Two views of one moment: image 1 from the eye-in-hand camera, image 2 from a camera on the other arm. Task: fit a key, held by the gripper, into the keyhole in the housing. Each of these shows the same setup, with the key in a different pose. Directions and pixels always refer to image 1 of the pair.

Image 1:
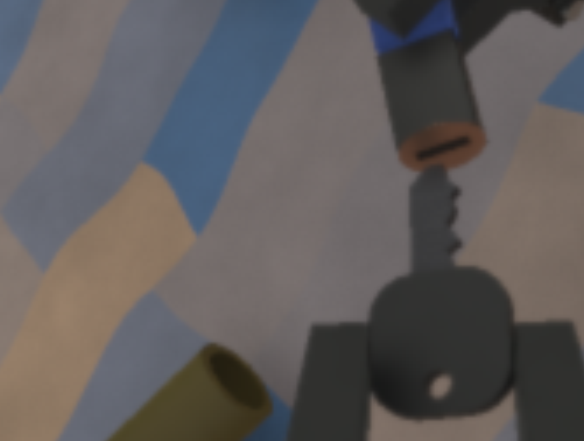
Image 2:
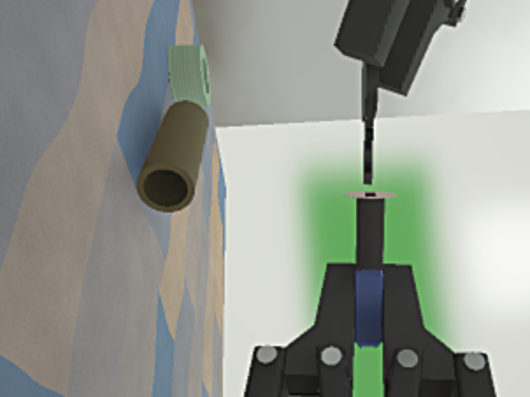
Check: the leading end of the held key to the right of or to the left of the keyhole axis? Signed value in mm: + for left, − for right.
1.7
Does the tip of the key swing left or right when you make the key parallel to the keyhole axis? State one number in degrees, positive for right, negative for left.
-11
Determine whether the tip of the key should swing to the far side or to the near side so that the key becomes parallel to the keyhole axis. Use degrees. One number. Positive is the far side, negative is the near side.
2
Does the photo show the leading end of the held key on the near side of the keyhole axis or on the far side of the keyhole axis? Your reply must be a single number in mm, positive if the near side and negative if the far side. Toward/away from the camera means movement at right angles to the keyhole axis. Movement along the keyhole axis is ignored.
-1.0

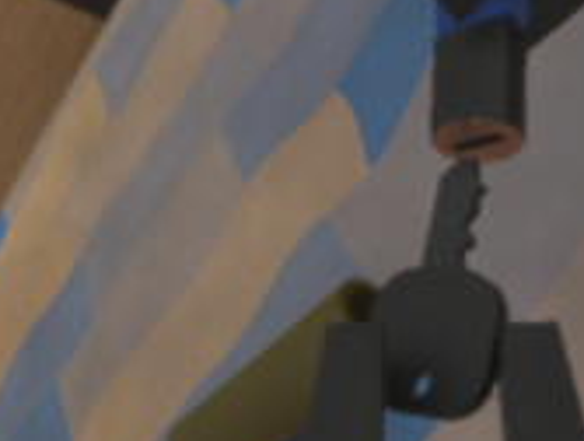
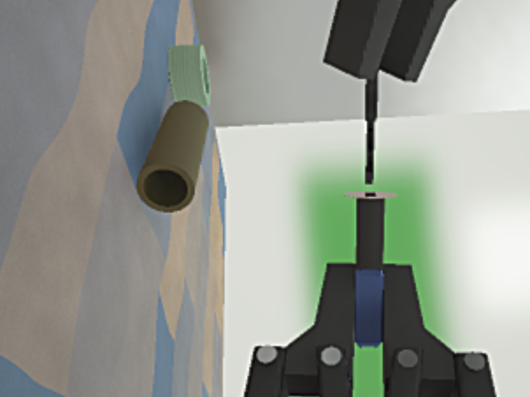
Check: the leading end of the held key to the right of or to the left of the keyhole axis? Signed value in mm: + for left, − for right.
1.1
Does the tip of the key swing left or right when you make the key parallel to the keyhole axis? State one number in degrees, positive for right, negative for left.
-10
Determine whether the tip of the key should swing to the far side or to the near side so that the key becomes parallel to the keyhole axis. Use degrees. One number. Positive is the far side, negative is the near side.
5
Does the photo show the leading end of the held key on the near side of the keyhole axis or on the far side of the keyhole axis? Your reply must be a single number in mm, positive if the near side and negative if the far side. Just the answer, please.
-1.1

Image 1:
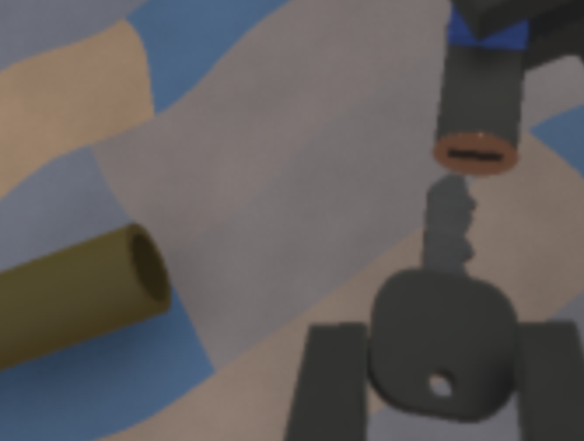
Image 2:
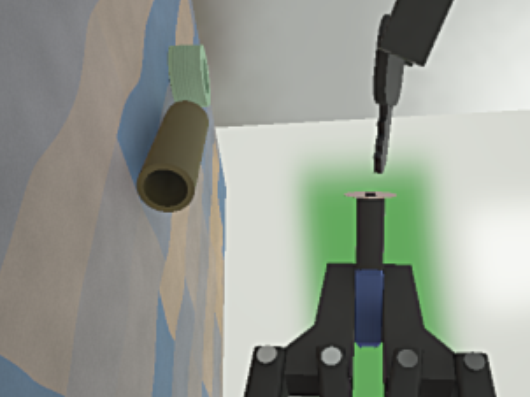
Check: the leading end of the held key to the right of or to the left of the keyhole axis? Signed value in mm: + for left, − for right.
2.8
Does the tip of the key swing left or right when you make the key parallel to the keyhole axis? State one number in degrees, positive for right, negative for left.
2
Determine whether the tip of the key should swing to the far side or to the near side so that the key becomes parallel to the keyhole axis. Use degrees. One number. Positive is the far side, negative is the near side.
-5
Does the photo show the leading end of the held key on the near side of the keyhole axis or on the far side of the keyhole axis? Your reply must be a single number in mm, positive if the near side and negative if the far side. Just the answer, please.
2.0

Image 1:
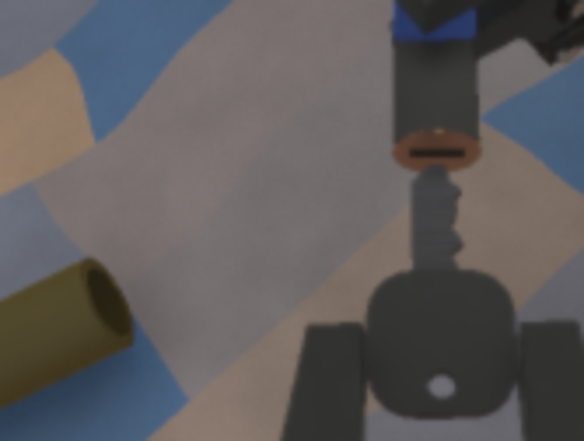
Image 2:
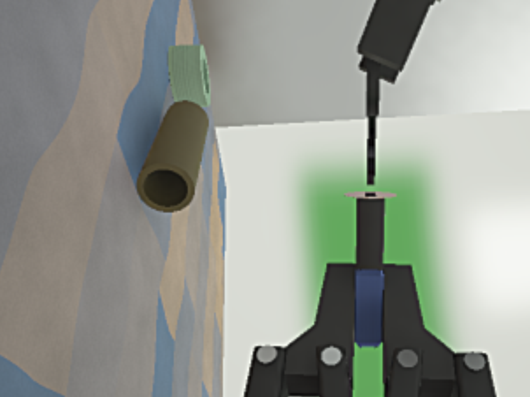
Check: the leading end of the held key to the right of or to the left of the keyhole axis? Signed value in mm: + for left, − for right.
0.0
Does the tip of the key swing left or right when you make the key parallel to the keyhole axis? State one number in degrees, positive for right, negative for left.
0
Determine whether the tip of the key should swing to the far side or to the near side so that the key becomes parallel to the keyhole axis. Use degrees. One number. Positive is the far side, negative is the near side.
0
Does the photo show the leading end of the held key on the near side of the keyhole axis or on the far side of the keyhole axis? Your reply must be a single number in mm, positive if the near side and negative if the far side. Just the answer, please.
0.0
